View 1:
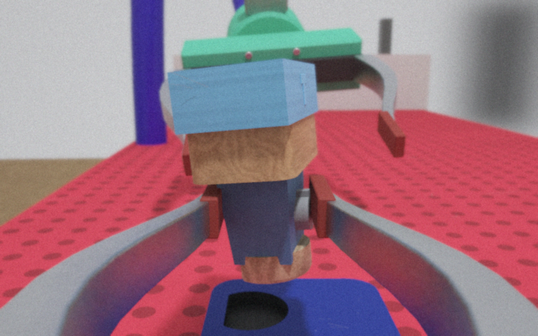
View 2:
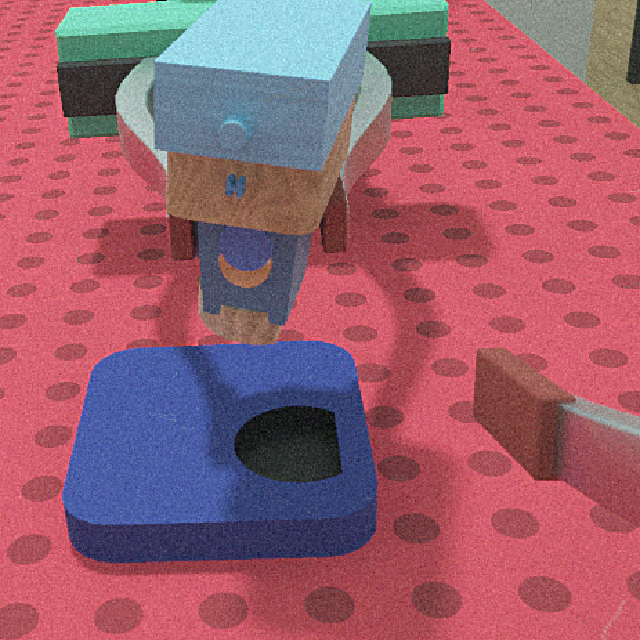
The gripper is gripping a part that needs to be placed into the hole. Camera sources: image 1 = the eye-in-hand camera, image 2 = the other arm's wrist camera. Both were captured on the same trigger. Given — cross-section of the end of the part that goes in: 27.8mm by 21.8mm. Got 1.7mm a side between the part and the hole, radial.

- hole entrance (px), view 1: (249, 309)
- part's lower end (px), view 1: (273, 268)
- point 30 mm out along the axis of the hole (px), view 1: (248, 238)
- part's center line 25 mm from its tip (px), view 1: (265, 199)
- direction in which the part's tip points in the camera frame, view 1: [0.10, 0.98, 0.16]
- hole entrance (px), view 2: (298, 442)
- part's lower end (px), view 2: (254, 315)
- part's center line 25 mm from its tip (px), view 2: (260, 223)
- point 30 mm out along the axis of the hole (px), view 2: (295, 335)
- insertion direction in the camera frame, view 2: [0.08, 0.86, 0.50]
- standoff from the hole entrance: 25.6 mm
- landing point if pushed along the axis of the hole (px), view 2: (258, 401)
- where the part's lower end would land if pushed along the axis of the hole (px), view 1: (273, 333)

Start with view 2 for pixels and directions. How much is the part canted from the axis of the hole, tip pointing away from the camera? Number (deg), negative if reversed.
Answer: +3

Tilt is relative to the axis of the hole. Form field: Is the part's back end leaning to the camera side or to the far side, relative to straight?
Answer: The back end leans 3° to the camera side.

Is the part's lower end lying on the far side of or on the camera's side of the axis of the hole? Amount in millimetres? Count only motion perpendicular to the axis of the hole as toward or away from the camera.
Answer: far side, 17.9 mm

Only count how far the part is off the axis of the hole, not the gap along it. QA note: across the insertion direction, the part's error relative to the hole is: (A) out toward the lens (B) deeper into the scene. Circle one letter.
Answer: B

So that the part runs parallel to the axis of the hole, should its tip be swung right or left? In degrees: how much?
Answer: right, 6 degrees

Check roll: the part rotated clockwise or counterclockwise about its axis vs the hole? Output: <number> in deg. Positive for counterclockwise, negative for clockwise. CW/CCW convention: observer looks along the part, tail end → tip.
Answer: -14
